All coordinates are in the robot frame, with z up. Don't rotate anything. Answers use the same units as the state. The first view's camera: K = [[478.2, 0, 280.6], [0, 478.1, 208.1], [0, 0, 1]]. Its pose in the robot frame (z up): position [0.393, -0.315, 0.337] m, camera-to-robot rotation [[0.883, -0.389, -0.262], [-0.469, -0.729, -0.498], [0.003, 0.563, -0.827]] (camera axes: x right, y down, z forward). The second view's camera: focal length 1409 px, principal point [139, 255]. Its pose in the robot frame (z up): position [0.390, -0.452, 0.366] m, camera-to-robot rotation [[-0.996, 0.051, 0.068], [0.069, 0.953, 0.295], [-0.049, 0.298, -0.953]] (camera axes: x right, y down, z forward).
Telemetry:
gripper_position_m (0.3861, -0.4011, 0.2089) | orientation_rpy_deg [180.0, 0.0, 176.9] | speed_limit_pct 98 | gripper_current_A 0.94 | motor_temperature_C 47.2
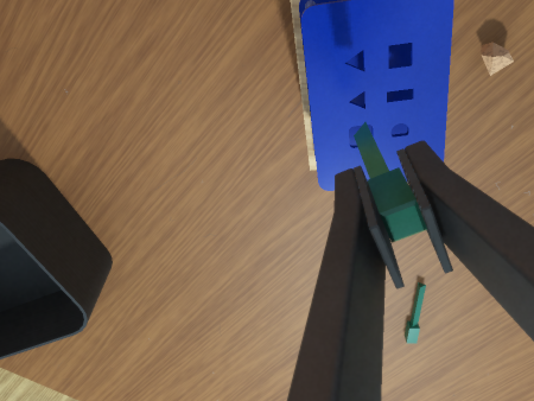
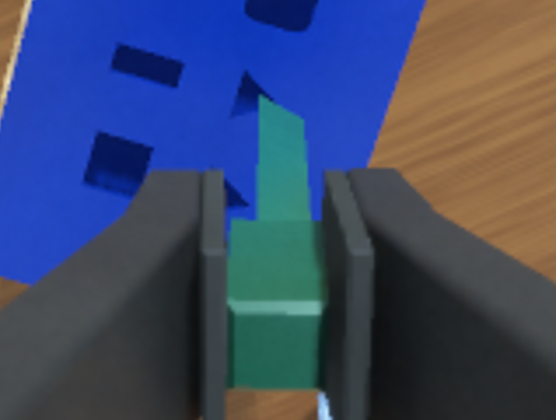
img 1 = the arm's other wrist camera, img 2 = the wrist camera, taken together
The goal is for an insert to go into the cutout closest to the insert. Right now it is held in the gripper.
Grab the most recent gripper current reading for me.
0.94 A
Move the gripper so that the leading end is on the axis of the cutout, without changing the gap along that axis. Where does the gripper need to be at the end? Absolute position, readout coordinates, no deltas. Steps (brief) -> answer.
Now at (0.3861, -0.4011, 0.2089)
Move by (0.0029, 0.0018, 0.0000)
x: 0.3861 + 0.0029 = 0.3890
y: -0.4011 + 0.0018 = -0.3993
z: 0.2089 + 0.0000 = 0.2089
Answer: (0.3890, -0.3993, 0.2089)
